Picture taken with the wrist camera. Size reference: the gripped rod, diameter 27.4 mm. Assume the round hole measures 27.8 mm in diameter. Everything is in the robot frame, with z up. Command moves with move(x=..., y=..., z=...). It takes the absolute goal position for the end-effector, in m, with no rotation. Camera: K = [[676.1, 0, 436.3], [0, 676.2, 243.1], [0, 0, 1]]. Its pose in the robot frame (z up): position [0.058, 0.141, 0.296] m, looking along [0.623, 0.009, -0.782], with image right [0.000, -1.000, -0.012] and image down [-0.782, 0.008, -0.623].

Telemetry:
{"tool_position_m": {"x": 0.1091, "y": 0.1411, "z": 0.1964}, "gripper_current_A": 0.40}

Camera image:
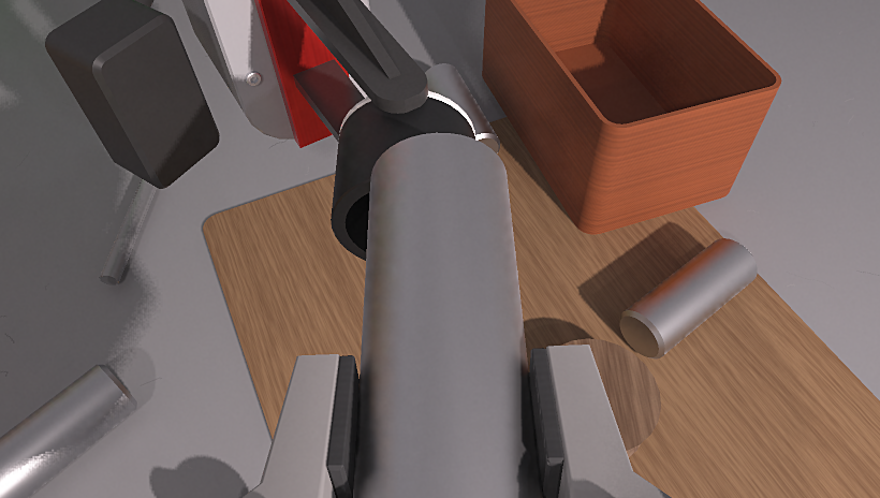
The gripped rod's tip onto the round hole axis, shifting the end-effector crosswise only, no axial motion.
move(x=0.1093, y=0.1486, z=0.1773)

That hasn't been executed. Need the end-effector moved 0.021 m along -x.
move(x=0.0881, y=0.1411, z=0.1964)
